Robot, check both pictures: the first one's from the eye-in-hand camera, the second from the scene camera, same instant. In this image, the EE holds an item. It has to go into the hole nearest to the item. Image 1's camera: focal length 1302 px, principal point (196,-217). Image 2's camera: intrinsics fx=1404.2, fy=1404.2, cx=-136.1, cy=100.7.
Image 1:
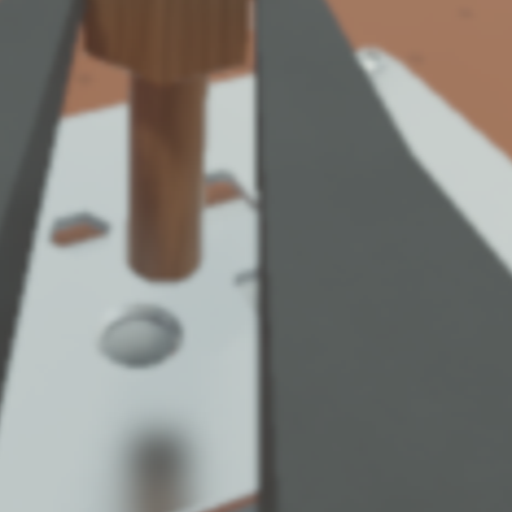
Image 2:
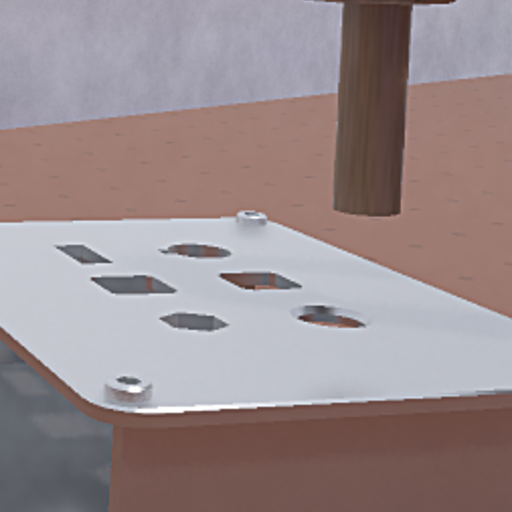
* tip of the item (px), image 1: (163,258)
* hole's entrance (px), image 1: (138,334)
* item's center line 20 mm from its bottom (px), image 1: (167,122)
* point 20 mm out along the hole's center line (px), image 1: (141,210)
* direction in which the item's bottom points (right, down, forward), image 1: [-0.03, 0.95, 0.31]
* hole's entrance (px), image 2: (331,316)
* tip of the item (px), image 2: (365,210)
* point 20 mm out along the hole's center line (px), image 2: (340,185)
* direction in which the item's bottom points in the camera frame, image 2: [-0.01, 0.99, 0.12]
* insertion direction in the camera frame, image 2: [-0.03, 0.99, 0.12]
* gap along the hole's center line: 16 mm
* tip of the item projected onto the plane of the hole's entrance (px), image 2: (358,313)
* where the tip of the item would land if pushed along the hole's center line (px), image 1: (161,359)
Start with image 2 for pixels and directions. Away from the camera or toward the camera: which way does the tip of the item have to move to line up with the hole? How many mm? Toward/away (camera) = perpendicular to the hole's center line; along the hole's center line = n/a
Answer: 4 mm toward
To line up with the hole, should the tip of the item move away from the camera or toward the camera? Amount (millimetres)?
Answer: 4 mm toward
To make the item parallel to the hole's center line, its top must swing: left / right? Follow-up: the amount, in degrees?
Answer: 1° right
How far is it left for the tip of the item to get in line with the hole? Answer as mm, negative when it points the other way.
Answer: 4
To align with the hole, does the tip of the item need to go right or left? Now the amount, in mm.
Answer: 4 mm left
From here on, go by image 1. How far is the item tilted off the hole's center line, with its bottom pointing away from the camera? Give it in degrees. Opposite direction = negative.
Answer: -1
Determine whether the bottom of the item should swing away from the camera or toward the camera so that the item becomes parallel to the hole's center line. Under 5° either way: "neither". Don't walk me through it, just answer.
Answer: neither
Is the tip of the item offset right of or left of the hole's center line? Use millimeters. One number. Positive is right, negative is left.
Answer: 3
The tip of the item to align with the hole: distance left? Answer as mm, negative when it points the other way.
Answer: 3
